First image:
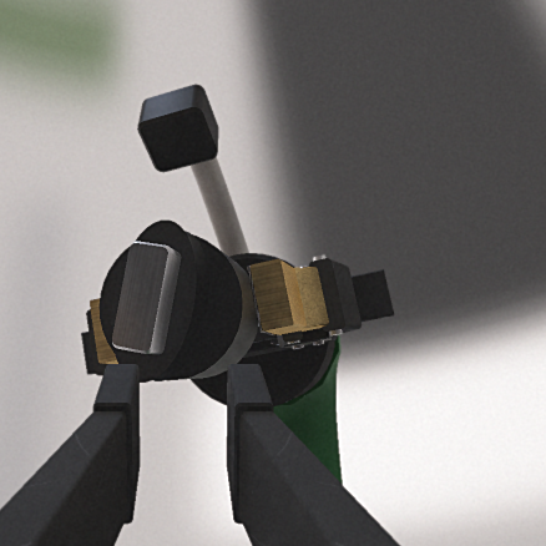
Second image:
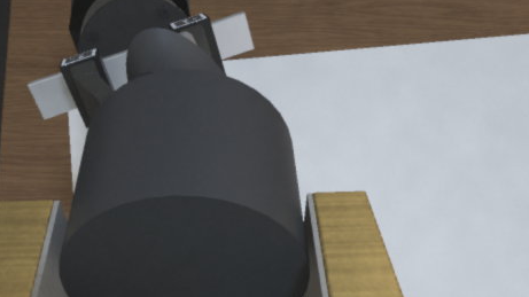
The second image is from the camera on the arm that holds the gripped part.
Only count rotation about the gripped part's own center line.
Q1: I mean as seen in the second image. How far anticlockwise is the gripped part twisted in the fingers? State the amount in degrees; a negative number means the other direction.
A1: 21.2
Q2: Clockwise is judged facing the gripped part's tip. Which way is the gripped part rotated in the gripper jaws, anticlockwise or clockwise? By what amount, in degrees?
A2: clockwise, 21.2°
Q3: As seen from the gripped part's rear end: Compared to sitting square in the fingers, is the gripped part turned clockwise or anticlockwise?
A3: anticlockwise
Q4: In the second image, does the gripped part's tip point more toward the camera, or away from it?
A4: away
